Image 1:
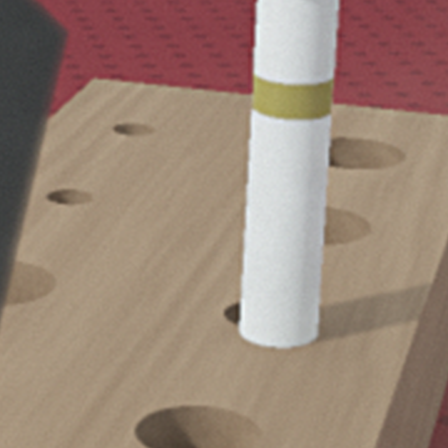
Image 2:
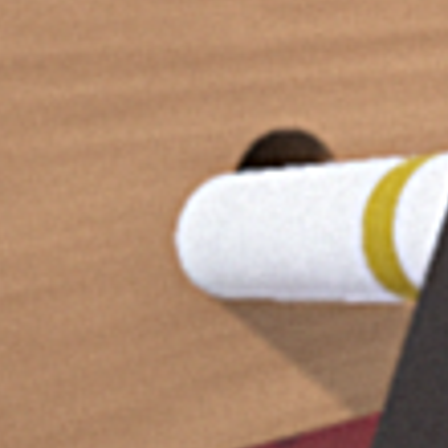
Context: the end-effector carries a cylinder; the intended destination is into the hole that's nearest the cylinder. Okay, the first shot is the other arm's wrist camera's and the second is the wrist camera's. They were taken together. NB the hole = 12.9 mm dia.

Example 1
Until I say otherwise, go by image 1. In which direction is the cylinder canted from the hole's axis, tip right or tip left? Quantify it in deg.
0°
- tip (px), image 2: (233, 235)
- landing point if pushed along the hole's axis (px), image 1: (278, 332)
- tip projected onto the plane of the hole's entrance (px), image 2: (233, 235)
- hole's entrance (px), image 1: (263, 314)
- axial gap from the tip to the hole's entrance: 0.2 mm
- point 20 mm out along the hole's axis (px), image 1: (269, 198)
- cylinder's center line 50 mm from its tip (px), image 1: (296, 28)
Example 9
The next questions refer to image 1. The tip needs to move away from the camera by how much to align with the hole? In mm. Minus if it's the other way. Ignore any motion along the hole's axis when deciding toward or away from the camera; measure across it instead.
7.2
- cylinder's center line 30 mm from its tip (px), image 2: (380, 230)
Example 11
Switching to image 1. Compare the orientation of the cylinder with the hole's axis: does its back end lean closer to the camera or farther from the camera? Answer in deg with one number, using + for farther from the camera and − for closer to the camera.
0
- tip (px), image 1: (278, 331)
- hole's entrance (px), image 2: (287, 188)
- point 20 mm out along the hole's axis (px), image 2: (382, 180)
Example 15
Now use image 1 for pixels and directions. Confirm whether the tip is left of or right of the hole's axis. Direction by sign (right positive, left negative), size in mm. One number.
2.7
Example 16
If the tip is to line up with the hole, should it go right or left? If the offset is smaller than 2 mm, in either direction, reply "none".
left
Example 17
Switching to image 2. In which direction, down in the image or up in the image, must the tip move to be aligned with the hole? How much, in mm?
up, 4.6 mm
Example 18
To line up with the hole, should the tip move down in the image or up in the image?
up
